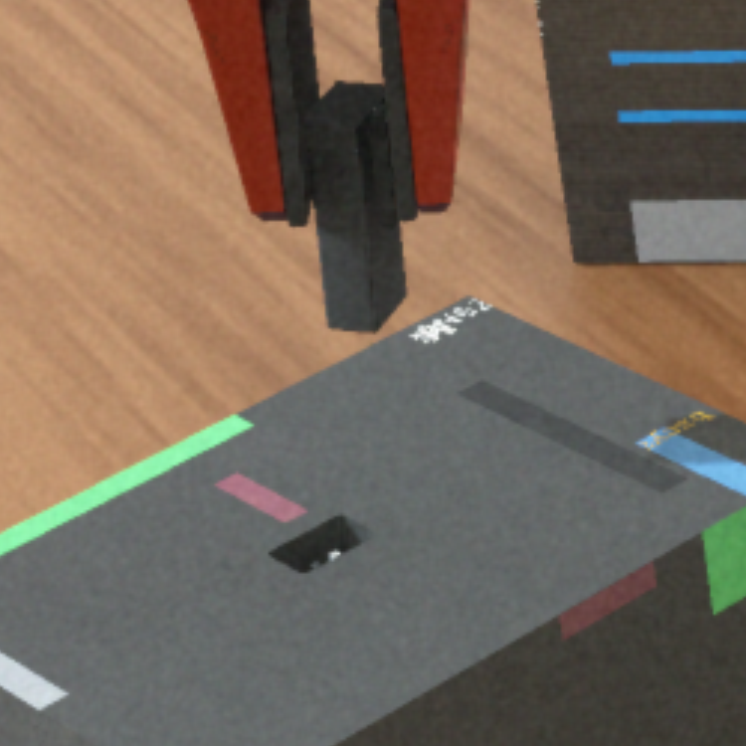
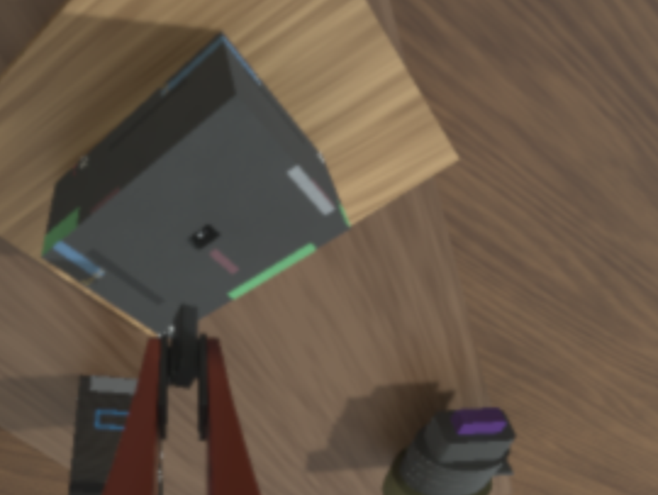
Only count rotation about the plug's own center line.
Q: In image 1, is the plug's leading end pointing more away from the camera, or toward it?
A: Away
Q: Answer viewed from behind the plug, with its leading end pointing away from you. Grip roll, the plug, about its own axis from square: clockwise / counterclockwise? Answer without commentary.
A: Clockwise
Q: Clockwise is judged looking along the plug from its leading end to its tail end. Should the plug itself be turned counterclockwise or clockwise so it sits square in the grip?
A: Clockwise
